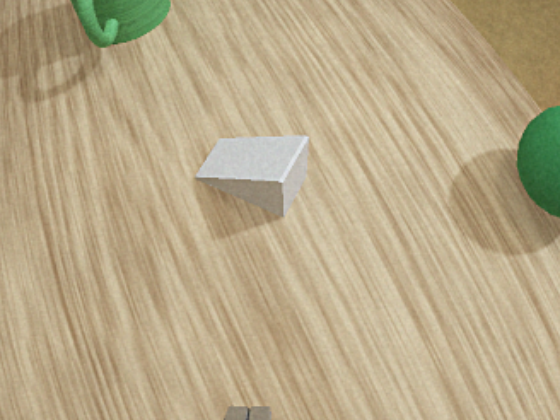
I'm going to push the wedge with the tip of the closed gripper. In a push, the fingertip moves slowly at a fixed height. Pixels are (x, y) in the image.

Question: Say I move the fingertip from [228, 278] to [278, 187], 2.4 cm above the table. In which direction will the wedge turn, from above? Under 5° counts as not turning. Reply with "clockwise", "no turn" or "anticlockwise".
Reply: anticlockwise
